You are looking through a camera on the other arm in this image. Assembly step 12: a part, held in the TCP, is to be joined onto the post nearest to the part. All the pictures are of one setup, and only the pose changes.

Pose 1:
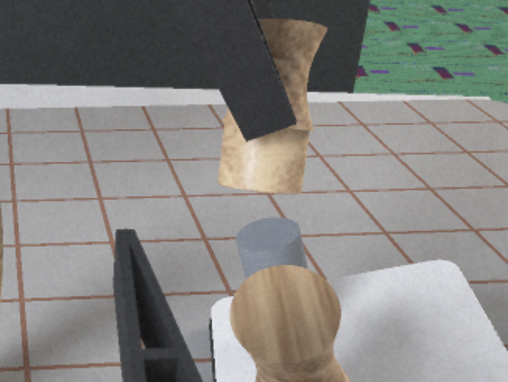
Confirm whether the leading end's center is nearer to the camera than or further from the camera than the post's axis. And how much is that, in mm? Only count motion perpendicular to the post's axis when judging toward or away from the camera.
0 mm

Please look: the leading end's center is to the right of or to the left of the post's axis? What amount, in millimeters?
0 mm

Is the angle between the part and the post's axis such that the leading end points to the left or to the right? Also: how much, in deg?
left, 19°

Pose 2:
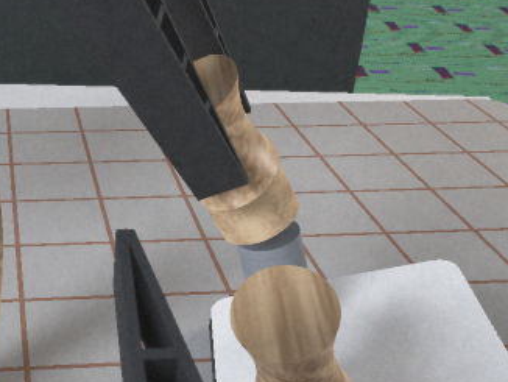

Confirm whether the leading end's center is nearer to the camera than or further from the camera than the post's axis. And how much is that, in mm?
nearer, 3 mm

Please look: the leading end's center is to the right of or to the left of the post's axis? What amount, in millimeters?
left, 1 mm

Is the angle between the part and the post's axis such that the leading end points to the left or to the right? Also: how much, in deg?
right, 12°

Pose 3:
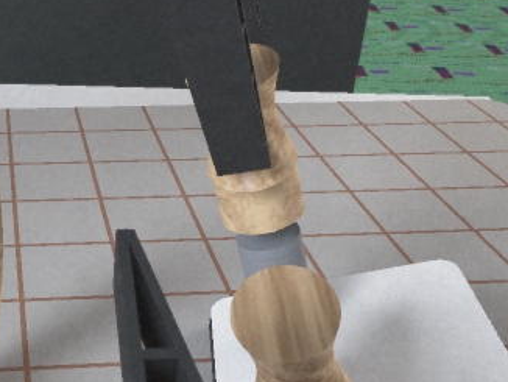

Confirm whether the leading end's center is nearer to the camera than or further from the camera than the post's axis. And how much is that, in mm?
0 mm

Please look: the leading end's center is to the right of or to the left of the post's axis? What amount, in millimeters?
0 mm

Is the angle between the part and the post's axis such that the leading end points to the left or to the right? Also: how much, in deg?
0°

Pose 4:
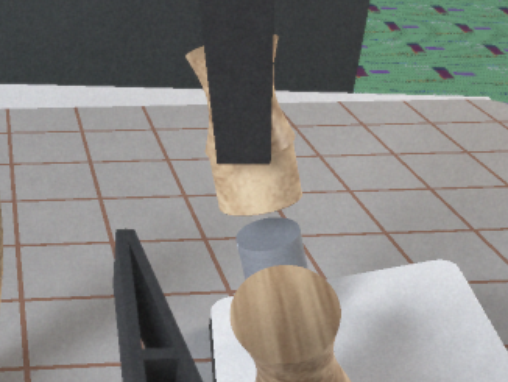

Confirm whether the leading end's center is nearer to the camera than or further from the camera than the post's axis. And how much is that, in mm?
0 mm

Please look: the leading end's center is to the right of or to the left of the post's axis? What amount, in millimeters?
0 mm

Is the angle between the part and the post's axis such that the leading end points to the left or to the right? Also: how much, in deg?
left, 2°

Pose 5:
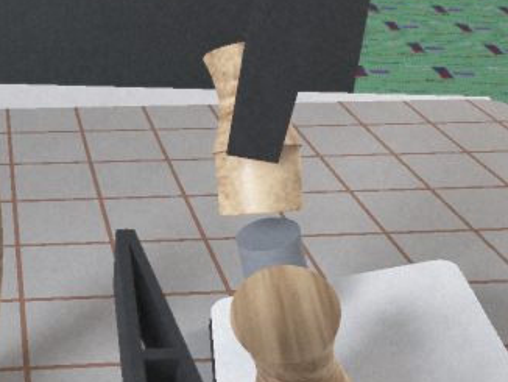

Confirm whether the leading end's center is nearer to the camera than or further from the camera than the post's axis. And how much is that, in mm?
nearer, 3 mm

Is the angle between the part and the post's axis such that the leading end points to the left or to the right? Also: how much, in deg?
left, 7°

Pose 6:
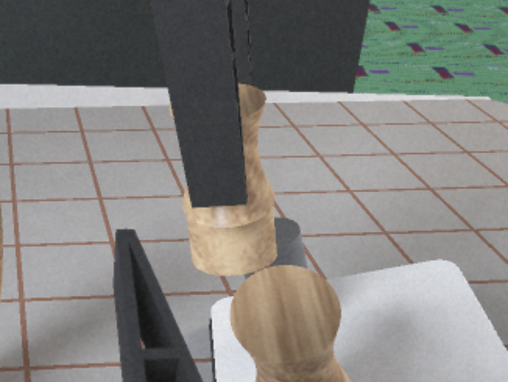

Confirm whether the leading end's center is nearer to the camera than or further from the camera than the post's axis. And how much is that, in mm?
nearer, 11 mm

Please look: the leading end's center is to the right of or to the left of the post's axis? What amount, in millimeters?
left, 10 mm

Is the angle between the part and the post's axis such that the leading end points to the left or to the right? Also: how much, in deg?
left, 6°
